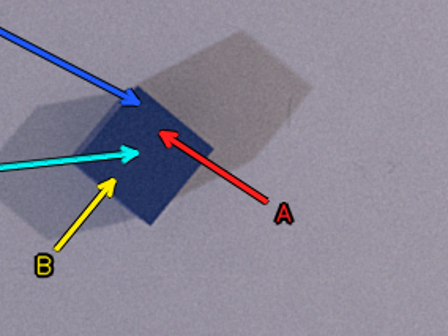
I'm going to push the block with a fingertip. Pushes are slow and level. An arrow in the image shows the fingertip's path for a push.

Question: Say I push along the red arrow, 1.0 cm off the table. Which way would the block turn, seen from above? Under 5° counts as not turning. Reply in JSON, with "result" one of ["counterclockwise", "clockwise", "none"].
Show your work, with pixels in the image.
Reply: The push goes from (265, 201) to (161, 133).
In the image, it goes mostly left.
The center of mass is at (137, 154).
The push's line passes above the center of mass.
Pushing left, above the center of mass, turns it counterclockwise.
Answer: {"result": "counterclockwise"}
